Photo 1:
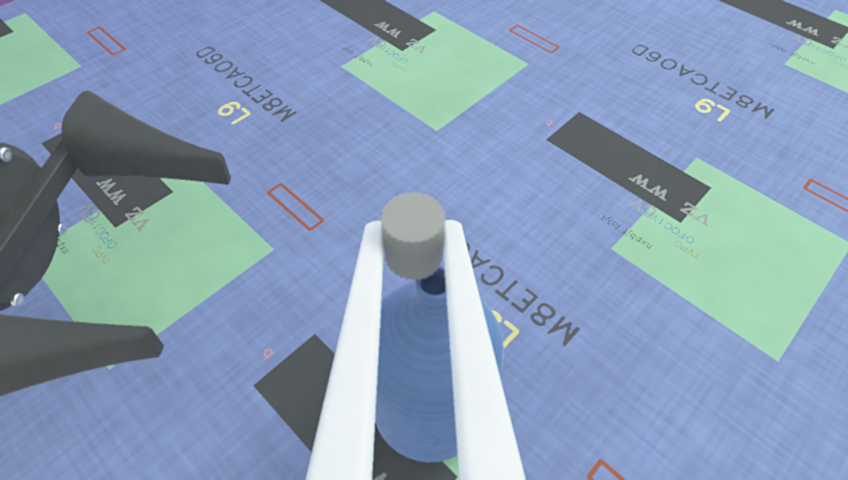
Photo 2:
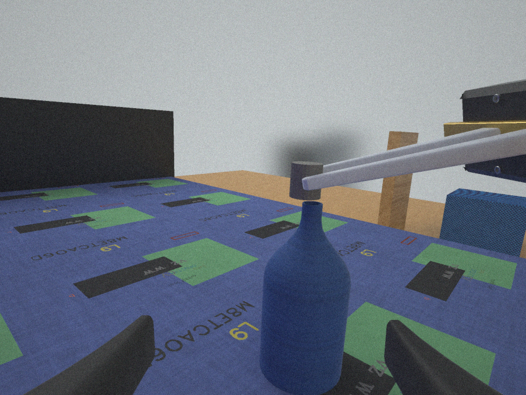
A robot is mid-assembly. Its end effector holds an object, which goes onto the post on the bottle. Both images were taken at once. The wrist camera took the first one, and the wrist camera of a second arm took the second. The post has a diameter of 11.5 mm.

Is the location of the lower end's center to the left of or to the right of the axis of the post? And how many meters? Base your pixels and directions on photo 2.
Left, 0.005 m

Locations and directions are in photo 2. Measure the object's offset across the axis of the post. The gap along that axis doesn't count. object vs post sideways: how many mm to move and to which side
5 mm, right

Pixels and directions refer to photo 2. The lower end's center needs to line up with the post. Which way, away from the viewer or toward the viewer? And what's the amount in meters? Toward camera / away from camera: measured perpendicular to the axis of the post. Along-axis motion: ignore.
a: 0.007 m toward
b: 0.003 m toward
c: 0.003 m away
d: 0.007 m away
d
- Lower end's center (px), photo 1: [413, 255]
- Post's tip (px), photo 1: [435, 281]
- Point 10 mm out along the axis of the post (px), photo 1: [435, 262]
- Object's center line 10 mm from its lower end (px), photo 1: [413, 235]
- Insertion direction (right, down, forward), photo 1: [0.00, 0.58, 0.82]
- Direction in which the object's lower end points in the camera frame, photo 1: [0.00, 0.58, 0.82]
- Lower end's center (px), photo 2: [304, 197]
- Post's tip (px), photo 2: [312, 203]
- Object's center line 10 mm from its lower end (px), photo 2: [306, 178]
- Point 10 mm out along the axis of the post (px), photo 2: [314, 185]
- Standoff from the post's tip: 0.005 m
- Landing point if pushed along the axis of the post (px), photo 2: [304, 205]
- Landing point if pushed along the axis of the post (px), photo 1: [413, 264]
